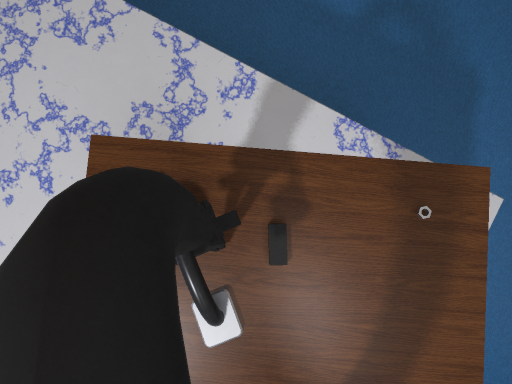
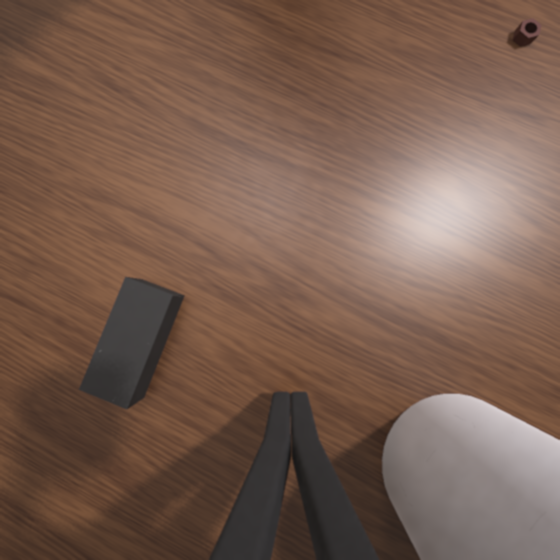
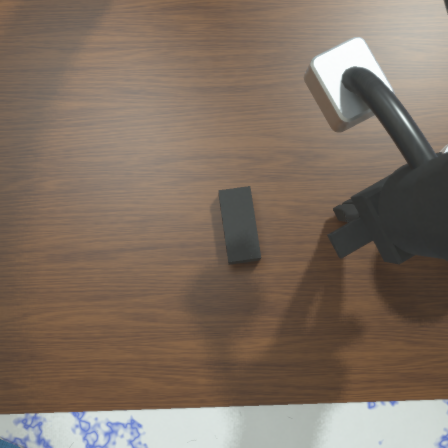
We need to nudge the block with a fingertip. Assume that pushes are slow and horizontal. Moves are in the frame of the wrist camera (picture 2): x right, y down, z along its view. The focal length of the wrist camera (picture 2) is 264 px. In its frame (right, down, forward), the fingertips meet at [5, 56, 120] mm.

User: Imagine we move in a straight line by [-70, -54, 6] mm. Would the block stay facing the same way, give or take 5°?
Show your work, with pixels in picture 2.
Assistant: The push goes from [290, 402] to [143, 283].
In picture 2, it goes mostly left.
The center of mass is at [135, 339]. Projected to the push's height, it's at [131, 340].
The push's line passes above the center of mass.
Pushing left, above the center of mass, turns it counterclockwise.
Answer: No

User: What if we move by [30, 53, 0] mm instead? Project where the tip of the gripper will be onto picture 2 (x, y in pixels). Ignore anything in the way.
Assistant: [356, 519]

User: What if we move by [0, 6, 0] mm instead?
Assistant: [290, 415]

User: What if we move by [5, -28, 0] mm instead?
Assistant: [302, 341]

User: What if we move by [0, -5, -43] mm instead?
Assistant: [296, 453]
